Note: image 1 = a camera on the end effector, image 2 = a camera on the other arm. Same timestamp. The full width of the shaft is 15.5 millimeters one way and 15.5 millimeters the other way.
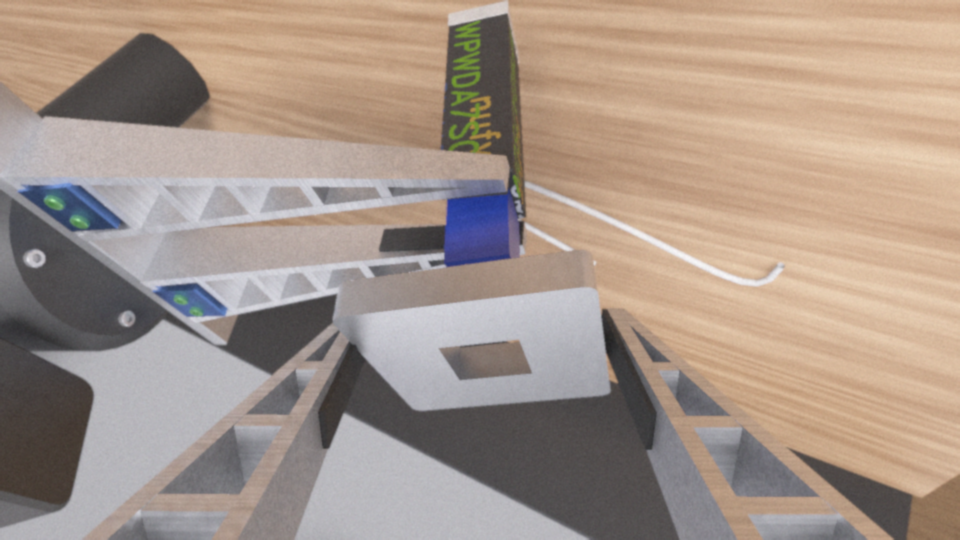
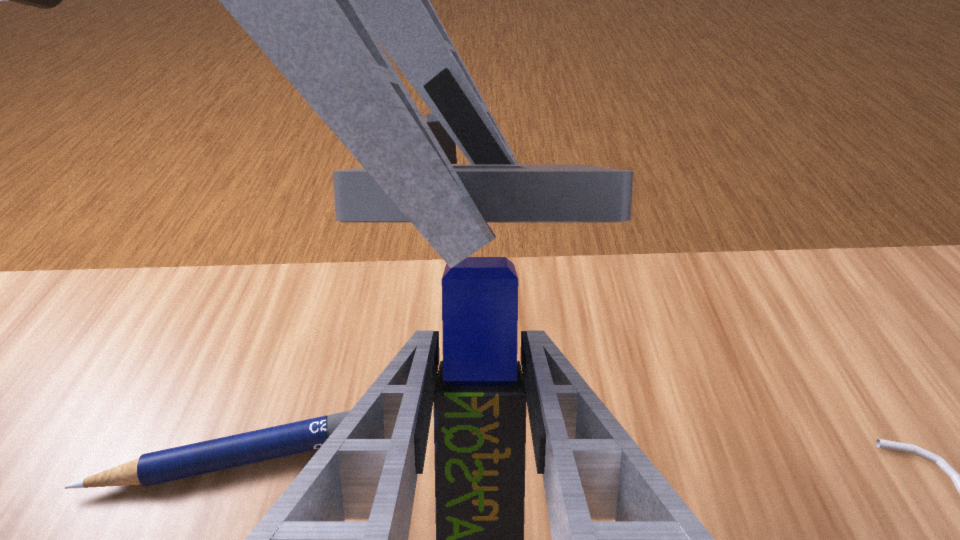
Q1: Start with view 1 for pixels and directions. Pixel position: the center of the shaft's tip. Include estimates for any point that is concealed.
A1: (483, 283)
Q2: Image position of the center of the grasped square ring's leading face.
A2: (487, 327)
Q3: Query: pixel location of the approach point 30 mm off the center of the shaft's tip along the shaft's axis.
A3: (483, 404)
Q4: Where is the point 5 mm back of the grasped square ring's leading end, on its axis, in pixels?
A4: (487, 347)
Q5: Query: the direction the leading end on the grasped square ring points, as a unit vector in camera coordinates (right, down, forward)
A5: [0.00, -0.82, 0.57]
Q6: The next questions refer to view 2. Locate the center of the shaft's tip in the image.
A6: (479, 261)
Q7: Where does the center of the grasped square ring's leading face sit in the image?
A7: (482, 207)
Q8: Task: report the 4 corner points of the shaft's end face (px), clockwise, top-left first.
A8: (454, 256), (505, 256), (508, 267), (451, 267)
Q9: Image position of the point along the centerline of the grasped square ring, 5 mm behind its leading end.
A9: (482, 184)
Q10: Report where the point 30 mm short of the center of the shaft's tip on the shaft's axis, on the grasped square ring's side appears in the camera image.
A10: (479, 117)
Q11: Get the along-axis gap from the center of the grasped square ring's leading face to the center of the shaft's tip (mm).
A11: 11.6 mm
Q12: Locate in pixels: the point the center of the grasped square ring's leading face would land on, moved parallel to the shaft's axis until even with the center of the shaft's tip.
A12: (482, 261)
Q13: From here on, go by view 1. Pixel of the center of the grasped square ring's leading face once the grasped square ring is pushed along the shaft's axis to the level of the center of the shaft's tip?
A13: (487, 284)
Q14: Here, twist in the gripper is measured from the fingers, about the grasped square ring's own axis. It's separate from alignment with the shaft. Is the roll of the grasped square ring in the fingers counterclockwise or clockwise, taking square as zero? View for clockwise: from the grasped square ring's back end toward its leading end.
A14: counterclockwise
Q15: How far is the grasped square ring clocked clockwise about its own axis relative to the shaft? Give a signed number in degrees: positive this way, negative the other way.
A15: 0.0
